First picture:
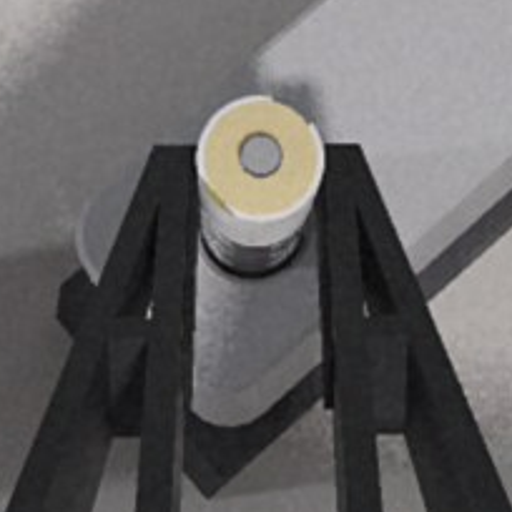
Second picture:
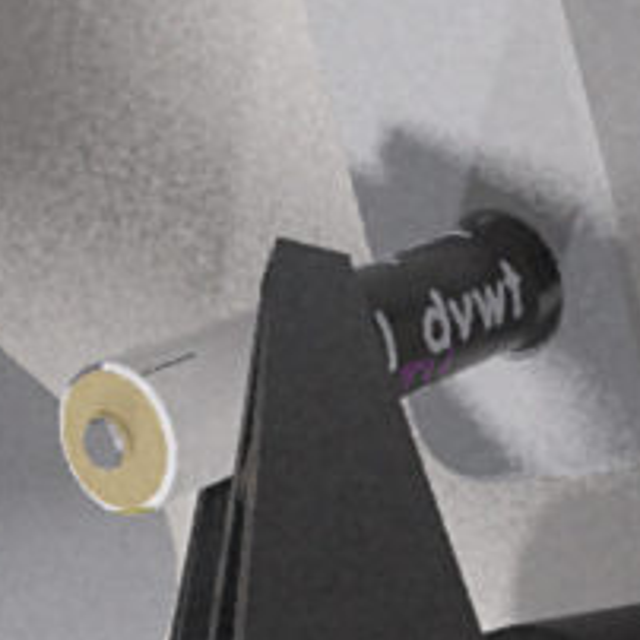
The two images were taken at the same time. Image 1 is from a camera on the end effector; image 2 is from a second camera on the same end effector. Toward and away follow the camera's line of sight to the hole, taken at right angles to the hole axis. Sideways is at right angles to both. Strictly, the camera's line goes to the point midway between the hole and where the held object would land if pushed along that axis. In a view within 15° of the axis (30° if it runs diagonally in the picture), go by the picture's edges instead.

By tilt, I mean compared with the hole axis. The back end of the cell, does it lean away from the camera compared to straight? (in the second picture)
No
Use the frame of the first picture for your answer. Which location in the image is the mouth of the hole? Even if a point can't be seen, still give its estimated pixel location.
x=252, y=224
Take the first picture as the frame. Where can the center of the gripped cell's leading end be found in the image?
x=252, y=220
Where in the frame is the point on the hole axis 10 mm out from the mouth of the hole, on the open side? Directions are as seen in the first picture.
x=251, y=209
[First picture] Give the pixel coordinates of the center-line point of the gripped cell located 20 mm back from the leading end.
x=255, y=195
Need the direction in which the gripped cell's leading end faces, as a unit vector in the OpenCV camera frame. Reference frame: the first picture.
[-0.03, 0.28, 0.96]
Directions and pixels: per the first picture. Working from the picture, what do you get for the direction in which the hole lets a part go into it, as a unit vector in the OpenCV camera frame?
[0.00, 0.32, 0.95]
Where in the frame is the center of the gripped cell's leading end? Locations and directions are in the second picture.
x=487, y=287
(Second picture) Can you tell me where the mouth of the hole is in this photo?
x=501, y=285
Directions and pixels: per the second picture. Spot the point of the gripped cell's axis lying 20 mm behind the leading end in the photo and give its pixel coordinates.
x=333, y=350
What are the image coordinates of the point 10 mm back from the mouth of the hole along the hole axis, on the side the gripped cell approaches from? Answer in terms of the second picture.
x=423, y=315
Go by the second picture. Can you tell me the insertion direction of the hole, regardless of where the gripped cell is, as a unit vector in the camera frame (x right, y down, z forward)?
[0.65, -0.14, 0.74]
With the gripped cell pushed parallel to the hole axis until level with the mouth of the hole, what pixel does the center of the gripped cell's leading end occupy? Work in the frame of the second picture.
x=498, y=283
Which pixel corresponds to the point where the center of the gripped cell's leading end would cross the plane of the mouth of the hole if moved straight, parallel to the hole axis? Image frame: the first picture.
x=252, y=222
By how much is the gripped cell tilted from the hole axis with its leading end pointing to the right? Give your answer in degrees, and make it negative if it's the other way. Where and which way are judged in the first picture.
-1
